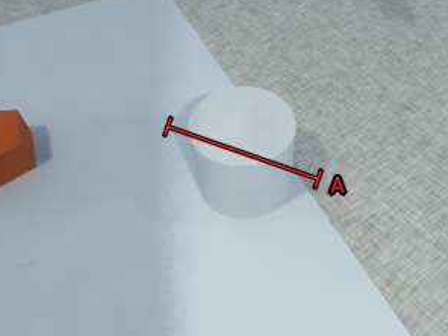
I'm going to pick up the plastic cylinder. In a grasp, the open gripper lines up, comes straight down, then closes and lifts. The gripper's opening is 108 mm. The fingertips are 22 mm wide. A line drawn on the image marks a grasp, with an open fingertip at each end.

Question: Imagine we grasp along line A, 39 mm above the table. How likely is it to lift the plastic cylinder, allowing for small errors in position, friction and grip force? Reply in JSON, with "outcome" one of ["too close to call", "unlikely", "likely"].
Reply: {"outcome": "likely"}
